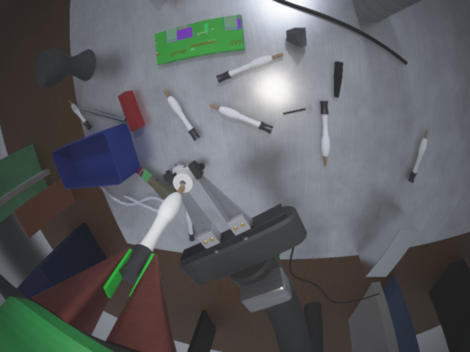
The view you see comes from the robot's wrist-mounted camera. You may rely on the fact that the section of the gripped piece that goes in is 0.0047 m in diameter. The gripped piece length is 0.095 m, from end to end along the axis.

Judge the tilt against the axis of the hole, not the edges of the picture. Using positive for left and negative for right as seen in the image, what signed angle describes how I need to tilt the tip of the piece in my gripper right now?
3°
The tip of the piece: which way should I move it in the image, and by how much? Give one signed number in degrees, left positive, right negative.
3°
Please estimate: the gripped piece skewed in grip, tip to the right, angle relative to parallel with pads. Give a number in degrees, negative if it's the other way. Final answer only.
3
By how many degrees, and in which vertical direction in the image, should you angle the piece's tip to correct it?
6° down
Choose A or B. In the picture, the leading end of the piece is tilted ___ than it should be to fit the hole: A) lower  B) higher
B
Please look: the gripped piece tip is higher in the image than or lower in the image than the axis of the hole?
Lower
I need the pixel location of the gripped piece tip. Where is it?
[182, 187]
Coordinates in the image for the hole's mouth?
[182, 183]
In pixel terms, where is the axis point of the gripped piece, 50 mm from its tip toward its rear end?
[160, 223]
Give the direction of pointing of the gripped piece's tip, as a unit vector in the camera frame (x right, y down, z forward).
[0.06, -0.41, 0.91]
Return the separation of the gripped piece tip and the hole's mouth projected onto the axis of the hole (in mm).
0.9 mm
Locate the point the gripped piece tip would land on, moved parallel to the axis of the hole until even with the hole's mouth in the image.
[182, 187]
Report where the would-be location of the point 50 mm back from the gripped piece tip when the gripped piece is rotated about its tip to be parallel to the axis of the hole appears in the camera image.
[162, 216]
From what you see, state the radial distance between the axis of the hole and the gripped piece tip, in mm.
3.3 mm
